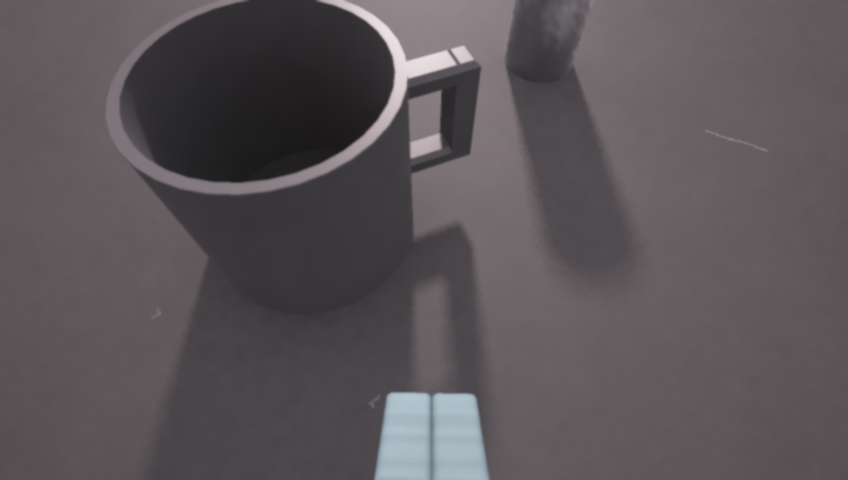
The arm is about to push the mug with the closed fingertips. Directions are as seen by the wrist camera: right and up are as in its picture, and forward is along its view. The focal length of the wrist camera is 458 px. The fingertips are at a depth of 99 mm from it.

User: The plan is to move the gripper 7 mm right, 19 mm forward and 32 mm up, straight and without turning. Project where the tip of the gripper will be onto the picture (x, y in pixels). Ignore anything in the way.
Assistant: (456, 285)

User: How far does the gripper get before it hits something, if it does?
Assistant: All the way
